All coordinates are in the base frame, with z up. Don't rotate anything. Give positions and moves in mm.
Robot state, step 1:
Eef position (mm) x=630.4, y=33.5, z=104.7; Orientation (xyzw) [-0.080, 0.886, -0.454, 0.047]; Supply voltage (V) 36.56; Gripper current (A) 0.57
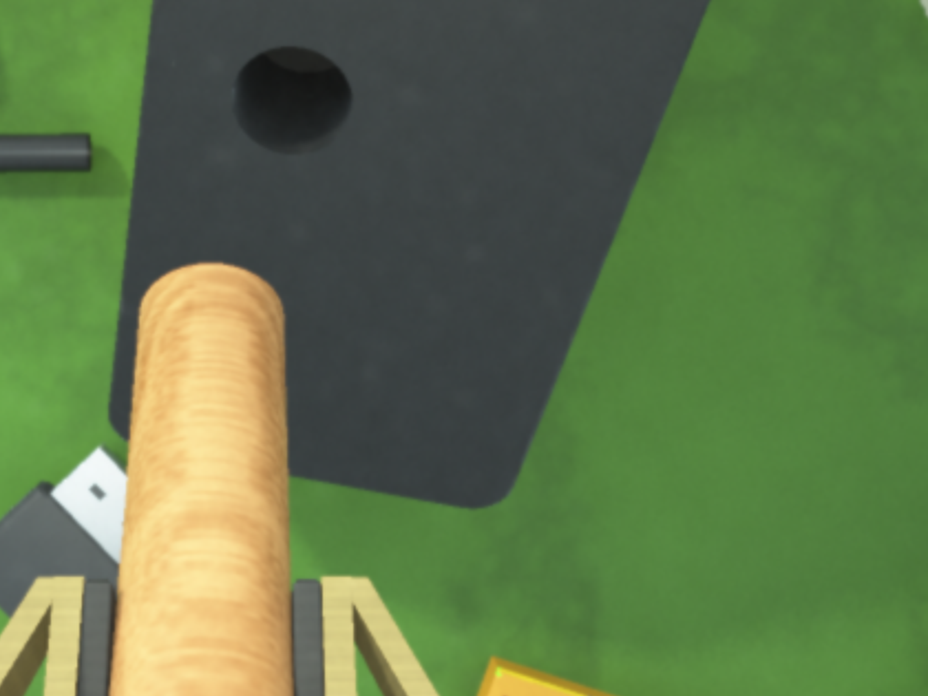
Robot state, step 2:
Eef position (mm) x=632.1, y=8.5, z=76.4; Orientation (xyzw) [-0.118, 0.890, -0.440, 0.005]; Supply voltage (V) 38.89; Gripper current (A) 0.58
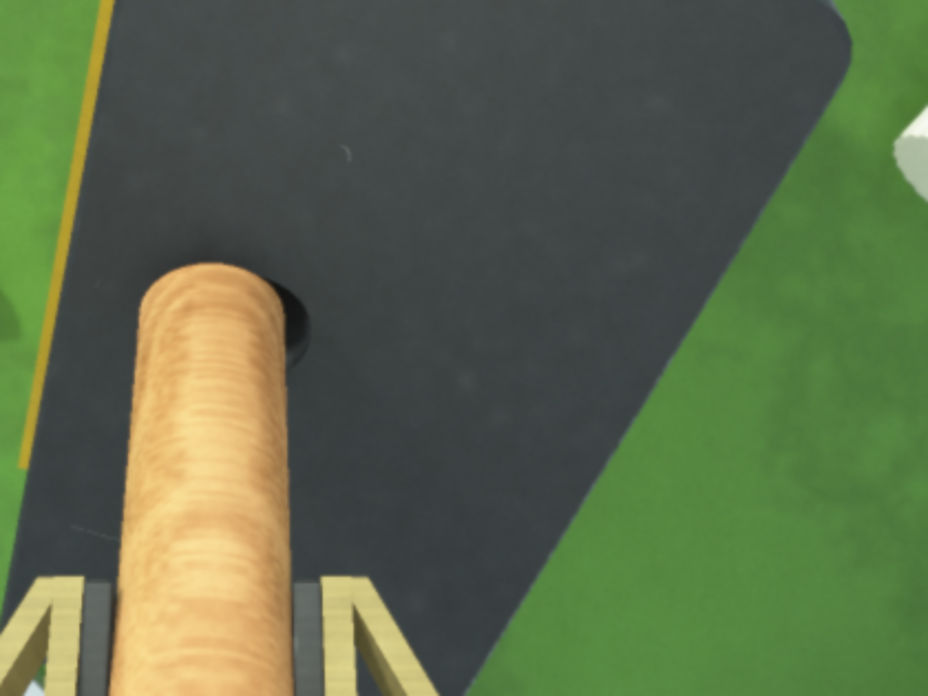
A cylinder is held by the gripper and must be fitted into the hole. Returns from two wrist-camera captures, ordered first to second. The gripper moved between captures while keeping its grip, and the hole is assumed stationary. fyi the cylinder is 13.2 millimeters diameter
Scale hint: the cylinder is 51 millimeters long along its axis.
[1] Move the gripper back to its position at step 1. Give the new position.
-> x=630.4, y=33.5, z=104.7
